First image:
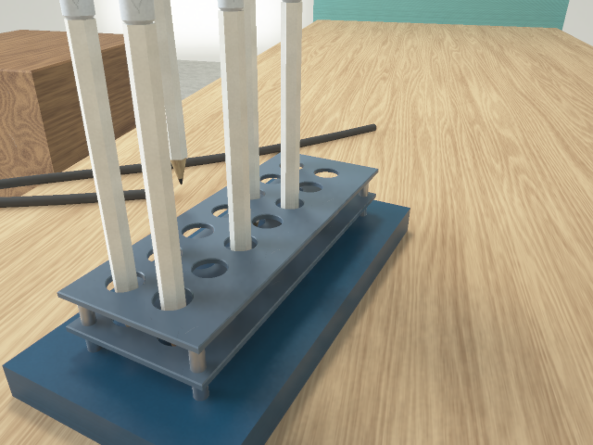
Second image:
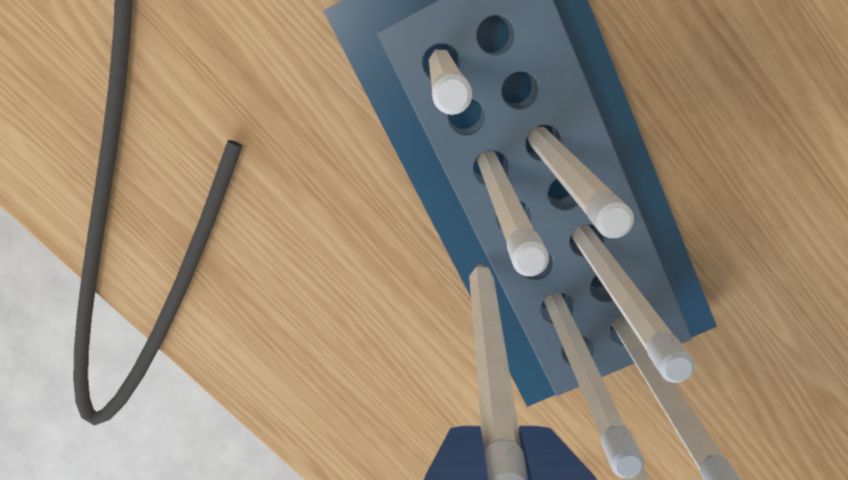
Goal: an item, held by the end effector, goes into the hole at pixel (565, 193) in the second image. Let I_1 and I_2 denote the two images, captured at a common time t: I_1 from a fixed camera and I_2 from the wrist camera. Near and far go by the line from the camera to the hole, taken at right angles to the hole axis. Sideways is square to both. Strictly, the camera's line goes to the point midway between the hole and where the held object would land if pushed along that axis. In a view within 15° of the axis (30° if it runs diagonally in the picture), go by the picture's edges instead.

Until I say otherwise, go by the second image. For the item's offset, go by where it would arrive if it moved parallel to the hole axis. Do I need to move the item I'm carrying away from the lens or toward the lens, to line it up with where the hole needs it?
I need to move it toward the lens.
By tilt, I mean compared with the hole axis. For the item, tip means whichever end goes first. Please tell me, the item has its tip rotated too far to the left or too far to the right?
Too far to the right.
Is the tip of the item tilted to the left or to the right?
The tip is tilted to the right.
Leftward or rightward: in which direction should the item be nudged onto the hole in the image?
Rightward
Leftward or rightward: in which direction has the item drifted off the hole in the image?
Leftward
